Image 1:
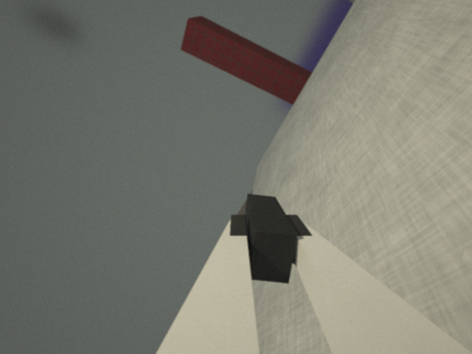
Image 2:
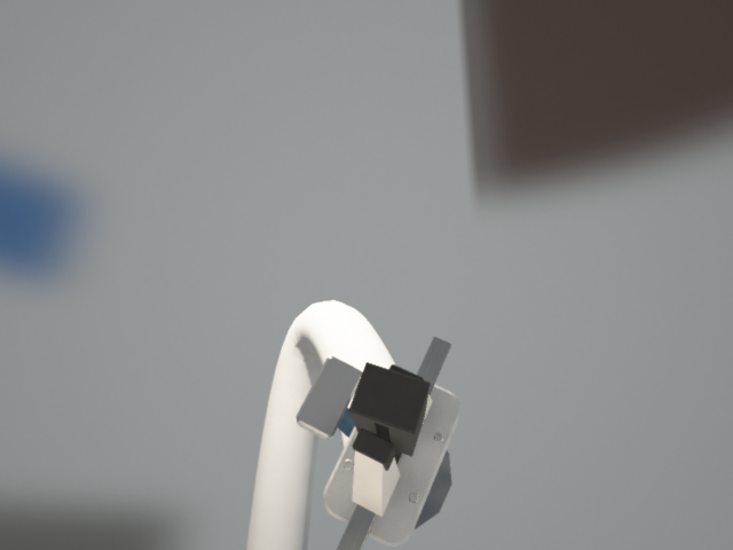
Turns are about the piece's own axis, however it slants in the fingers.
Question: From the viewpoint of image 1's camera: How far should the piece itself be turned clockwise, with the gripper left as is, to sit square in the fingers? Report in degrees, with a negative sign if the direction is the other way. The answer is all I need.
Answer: -6
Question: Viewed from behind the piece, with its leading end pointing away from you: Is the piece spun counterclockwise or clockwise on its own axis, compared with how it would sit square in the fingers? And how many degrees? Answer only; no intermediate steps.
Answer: Clockwise, 6 deg
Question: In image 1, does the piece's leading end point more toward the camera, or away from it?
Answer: Away
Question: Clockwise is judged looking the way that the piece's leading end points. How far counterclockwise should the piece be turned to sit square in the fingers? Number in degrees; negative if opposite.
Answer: +6
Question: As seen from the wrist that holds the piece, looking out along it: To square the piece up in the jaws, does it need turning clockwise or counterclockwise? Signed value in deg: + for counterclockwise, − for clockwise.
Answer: +6
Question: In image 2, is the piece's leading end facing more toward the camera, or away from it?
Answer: Toward
